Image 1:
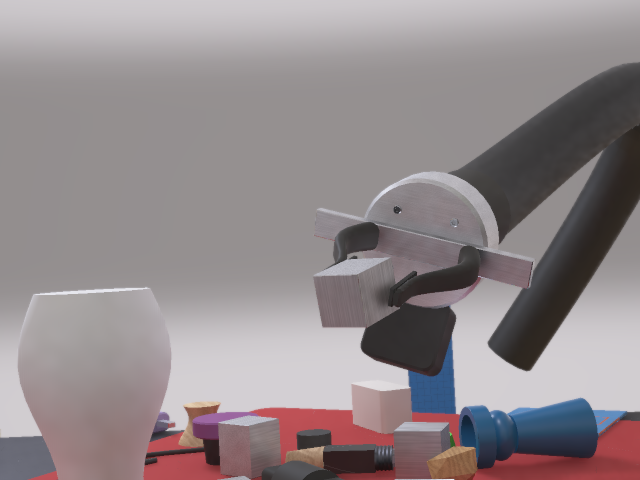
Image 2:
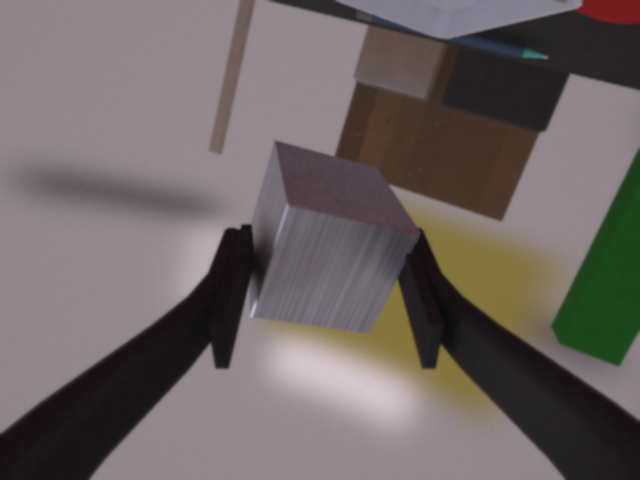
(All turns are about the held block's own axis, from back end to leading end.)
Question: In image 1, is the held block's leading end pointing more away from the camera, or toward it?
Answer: toward

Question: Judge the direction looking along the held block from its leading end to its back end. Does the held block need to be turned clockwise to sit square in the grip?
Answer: yes

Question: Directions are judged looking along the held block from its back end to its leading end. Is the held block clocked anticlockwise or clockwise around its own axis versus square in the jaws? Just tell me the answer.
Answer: clockwise

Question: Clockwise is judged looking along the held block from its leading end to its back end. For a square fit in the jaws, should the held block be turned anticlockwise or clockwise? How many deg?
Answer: clockwise, 18.7°

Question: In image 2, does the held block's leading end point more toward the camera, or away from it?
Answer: away
